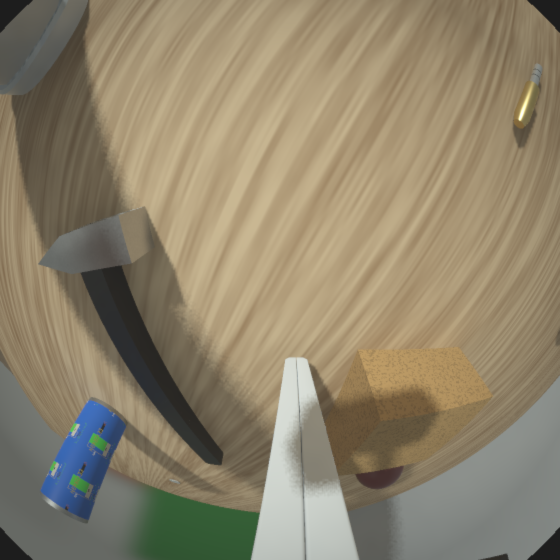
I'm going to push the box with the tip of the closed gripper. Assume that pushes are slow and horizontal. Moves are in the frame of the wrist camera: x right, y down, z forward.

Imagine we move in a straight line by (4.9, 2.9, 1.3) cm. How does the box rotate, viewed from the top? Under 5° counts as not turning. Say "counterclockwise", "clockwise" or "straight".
straight

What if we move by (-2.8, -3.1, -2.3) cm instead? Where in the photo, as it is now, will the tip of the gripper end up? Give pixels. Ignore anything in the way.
(232, 305)

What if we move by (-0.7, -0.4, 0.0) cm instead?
(282, 352)

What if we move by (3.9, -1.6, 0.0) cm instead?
(368, 328)
